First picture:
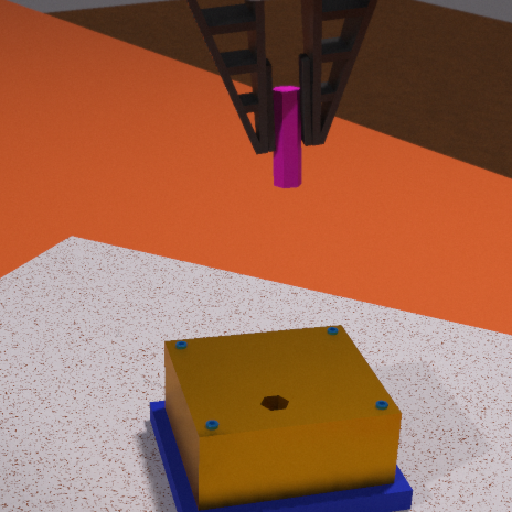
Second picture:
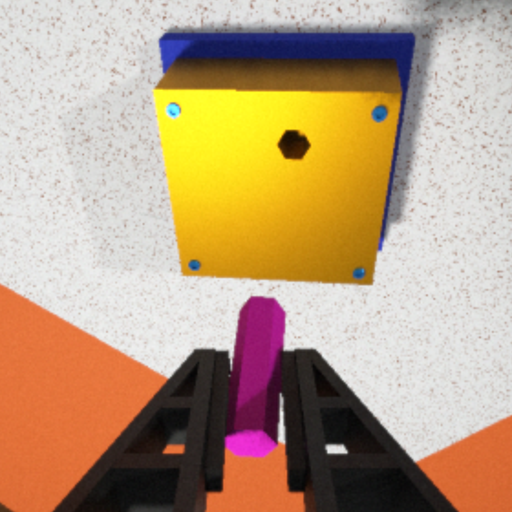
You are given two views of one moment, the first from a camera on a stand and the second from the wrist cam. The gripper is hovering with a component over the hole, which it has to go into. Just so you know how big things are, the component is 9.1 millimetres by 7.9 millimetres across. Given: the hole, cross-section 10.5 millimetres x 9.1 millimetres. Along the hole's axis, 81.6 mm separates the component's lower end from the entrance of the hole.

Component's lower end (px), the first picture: (287, 184)
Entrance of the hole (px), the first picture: (274, 402)
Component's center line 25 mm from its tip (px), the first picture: (286, 104)
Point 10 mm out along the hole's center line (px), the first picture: (276, 378)
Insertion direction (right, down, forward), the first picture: [-0.06, 0.90, 0.44]
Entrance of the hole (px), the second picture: (293, 145)
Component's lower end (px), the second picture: (262, 311)
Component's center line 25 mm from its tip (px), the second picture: (251, 418)
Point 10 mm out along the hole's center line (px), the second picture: (291, 159)
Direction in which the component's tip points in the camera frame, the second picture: [0.08, -0.76, 0.65]
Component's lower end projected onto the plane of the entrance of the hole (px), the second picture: (294, 135)
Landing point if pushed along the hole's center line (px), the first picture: (276, 407)
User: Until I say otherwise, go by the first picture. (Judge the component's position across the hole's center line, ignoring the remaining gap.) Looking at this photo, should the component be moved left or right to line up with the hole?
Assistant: It should be moved left.
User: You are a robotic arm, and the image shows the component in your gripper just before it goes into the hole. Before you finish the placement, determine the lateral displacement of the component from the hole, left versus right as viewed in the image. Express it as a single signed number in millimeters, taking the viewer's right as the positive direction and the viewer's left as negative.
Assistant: +0.8 mm
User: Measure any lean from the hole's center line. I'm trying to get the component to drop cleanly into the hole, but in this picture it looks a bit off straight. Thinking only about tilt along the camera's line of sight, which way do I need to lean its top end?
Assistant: Toward the camera
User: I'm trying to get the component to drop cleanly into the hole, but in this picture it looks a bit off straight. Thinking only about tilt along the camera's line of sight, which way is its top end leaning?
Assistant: Away from the camera
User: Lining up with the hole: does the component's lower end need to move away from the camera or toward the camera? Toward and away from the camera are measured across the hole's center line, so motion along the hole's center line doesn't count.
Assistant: Away
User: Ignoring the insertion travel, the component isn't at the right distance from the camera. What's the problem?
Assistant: It's too close to the camera.
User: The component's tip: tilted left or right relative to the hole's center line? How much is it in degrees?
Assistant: Right, 3.5°
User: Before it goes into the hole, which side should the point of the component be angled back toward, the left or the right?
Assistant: It should be angled back toward the left.
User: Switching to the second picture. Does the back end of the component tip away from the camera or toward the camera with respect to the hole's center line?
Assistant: Away
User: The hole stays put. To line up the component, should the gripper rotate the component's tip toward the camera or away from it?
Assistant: Rotate the tip 3.8° away from the camera.
